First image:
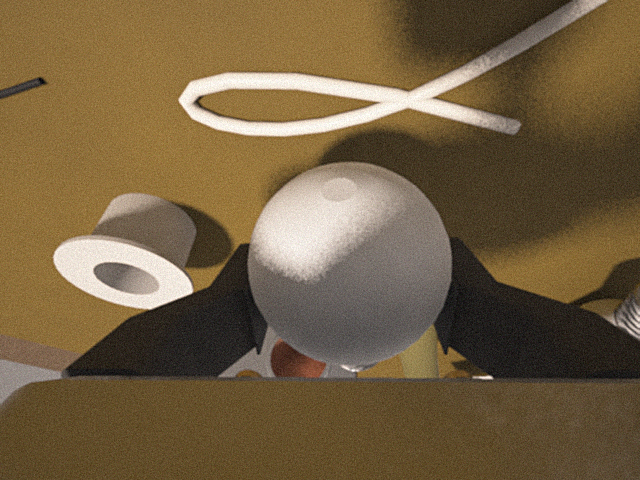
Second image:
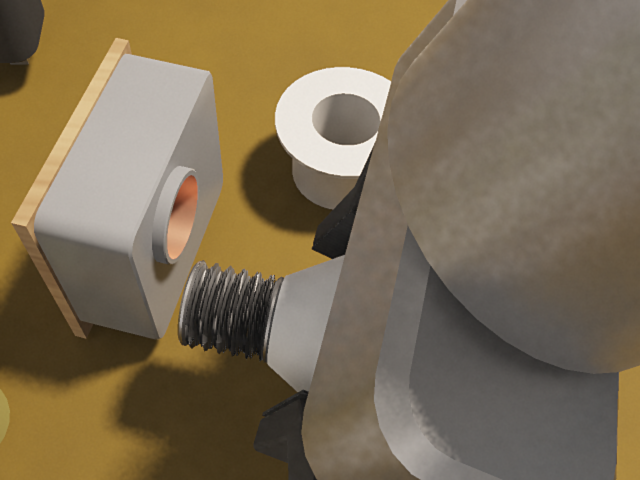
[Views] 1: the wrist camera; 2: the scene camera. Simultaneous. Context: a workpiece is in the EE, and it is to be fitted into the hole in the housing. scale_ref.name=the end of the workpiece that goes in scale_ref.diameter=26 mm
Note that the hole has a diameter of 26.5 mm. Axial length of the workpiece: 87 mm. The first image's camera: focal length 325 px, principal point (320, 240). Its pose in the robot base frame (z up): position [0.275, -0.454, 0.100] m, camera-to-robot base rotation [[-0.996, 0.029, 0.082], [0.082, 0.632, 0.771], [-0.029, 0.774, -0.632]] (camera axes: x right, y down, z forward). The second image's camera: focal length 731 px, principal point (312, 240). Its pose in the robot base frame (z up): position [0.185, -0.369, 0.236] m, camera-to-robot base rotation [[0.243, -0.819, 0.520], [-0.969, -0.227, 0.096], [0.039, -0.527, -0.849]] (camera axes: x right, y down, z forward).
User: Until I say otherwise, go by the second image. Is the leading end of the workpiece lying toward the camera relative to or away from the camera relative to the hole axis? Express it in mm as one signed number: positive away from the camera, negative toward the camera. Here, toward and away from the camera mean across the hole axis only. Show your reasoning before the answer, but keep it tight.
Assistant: The second image: leading end at (190, 302), hole at (183, 217)
The first image: leading end at (356, 342), hole at (298, 356)
Let g be the gap along the axis, d the offset away from the second image's camera, and s the offset downward in the second image
s ≈ 24.3 mm
In the second image it looks 7.6 mm out along the axis: 0.96 g + 0.27 d - 0.01 s = 7.6
In the first image it looks -4.0 mm out along the axis: 0.36 g + 0.93 d + 0.06 s = -4.0
Solving: g = 11.0 mm, d = -10.1 mm
Answer: -10.1

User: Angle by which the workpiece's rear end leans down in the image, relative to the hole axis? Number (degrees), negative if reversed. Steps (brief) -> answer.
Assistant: Leading end at (190, 302)
30 mm back along its center line: (291, 322)
If it were straight, that would be at (289, 327)
The difference has a component of 4.4 px up in the image
At about 3.5 px/mm, that's 4.4 / 3.5 = 1.3 mm
Its rear end leans asin(1.3 / 30) = 2° that way, so its leading end points down in the image
Answer: -2
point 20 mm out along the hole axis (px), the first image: (292, 339)
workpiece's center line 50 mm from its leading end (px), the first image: (349, 278)
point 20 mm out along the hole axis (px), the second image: (245, 231)
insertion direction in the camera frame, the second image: [-0.97, -0.23, 0.10]
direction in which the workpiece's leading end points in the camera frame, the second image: [-0.98, -0.19, 0.07]
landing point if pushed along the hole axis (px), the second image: (153, 293)
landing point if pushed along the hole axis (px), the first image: (356, 351)

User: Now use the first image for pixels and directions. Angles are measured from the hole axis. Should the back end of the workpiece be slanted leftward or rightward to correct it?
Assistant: It should be slanted rightward.

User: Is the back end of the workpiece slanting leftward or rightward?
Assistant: It slants leftward.

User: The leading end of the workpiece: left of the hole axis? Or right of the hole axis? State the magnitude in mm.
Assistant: right, 26.2 mm

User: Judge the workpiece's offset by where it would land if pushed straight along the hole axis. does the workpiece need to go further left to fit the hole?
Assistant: yes
